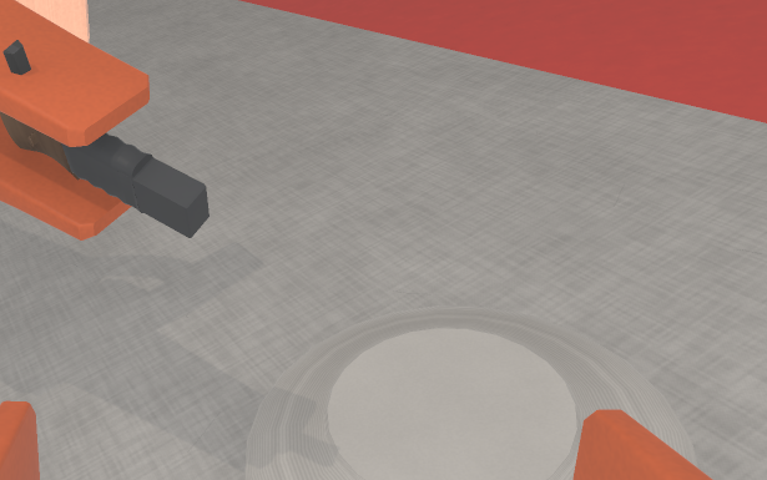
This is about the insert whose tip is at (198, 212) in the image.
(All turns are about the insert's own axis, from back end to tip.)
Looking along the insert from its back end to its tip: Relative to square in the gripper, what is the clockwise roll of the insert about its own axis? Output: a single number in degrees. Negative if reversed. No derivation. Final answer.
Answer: 13
